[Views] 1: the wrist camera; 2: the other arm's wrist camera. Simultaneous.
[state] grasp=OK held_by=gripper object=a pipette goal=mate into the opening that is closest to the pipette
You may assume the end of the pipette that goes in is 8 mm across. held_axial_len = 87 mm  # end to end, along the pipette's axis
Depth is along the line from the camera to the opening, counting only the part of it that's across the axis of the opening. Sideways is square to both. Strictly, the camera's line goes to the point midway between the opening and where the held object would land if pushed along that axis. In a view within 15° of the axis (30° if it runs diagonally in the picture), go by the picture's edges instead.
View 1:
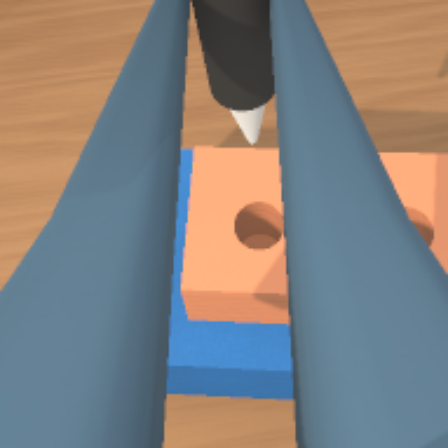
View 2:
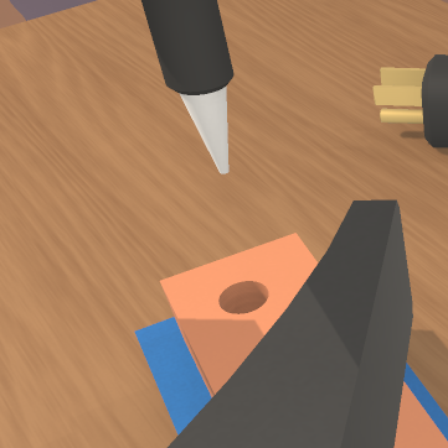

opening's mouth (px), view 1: [259, 225]
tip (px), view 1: [252, 139]
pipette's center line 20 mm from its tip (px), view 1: [242, 71]
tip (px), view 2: [224, 171]
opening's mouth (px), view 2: [243, 297]
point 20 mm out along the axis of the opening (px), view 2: [218, 216]
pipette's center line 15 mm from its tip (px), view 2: [203, 90]
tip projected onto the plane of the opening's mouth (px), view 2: [258, 289]
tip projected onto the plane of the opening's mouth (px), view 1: [256, 208]
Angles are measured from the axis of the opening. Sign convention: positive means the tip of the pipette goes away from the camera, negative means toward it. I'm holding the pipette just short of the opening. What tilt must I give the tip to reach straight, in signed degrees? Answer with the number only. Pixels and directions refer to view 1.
3
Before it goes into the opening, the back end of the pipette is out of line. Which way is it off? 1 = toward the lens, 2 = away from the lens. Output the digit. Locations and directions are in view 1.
2
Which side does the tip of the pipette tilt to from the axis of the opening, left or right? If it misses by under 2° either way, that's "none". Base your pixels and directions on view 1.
right
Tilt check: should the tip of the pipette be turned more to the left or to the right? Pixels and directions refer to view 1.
left
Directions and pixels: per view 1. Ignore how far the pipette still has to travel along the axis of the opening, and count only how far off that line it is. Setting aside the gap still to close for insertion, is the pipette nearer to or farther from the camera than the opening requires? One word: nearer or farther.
farther
